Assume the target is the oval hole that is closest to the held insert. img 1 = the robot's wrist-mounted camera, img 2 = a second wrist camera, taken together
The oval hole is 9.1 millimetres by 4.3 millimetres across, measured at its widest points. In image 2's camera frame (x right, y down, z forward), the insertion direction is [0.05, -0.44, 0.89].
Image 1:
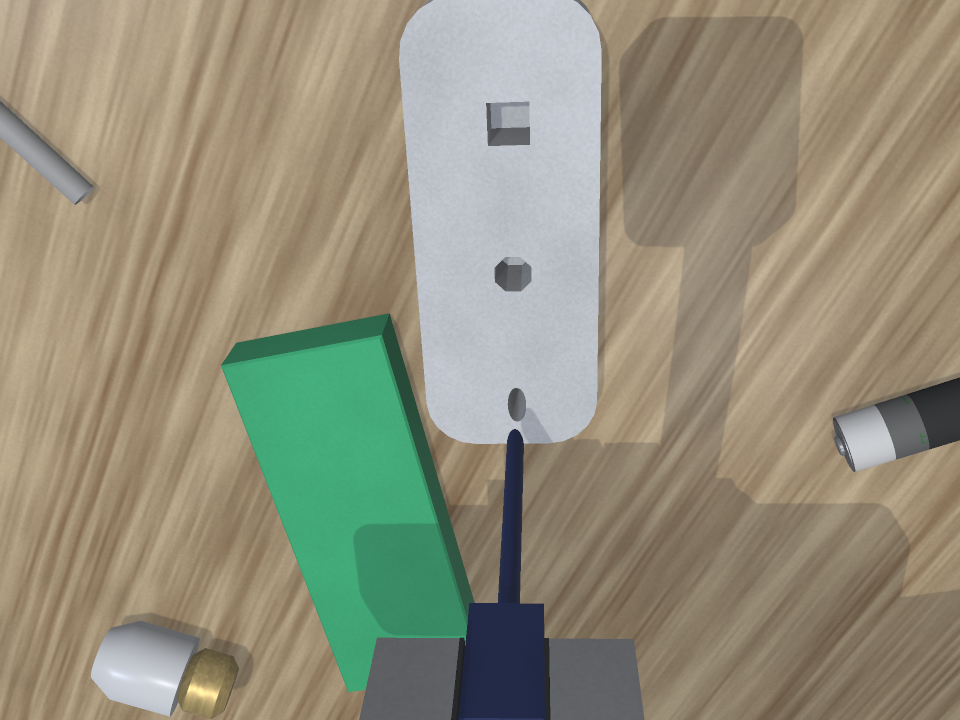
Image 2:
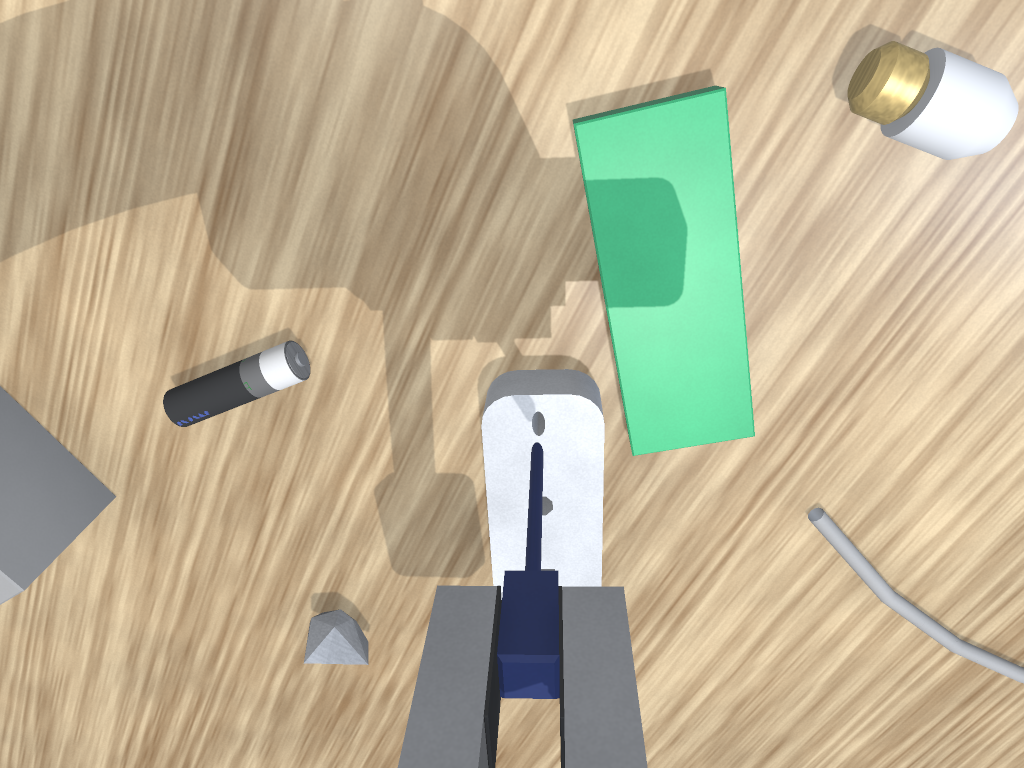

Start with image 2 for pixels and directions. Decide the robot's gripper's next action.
It's lined up and straight, so push it straight in.

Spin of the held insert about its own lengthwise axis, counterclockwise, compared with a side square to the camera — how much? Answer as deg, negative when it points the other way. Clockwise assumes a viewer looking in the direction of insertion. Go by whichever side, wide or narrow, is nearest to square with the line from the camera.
3
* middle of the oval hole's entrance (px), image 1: [516, 404]
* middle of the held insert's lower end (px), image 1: [515, 445]
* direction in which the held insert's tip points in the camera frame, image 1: [0.06, -0.44, 0.89]
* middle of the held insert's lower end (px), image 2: [537, 453]
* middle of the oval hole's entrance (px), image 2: [538, 423]
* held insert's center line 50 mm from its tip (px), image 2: [533, 568]
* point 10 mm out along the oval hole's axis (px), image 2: [537, 439]
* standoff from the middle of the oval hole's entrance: 18.1 mm
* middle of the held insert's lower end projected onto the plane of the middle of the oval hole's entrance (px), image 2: [538, 423]
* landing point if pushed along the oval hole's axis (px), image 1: [517, 404]

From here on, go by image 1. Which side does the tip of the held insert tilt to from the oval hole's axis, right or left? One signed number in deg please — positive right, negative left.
0
